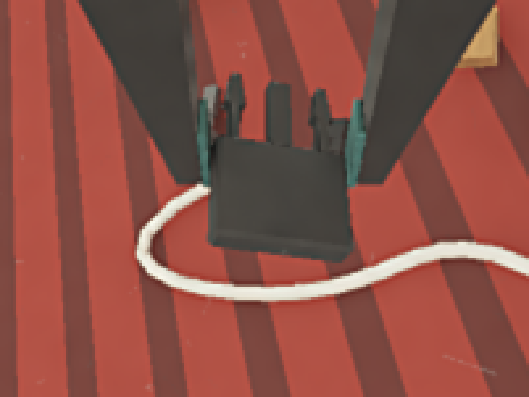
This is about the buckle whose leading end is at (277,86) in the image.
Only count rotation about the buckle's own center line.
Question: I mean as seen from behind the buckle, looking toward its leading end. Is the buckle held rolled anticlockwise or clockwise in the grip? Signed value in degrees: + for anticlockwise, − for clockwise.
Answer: -17.2
